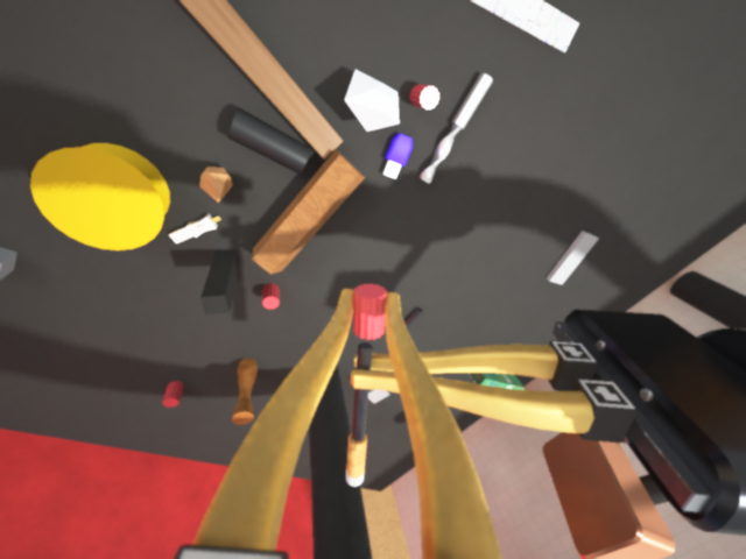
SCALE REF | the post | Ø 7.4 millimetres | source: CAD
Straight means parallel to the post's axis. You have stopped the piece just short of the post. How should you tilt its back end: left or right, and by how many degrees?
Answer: Right, 2°
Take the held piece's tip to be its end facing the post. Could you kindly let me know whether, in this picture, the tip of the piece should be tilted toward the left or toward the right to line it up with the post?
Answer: The tip should be tilted toward the left.
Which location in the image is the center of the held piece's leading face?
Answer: (368, 330)
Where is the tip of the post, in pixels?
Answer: (365, 345)
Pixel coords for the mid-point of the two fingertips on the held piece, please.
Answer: (370, 296)
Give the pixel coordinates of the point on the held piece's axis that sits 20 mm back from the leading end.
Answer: (370, 293)
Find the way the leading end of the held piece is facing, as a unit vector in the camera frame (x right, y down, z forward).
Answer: [-0.04, 0.90, 0.43]
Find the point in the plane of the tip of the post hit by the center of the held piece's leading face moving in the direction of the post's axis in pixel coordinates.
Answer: (367, 347)
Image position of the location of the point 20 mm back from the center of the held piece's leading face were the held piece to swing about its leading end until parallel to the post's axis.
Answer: (372, 293)
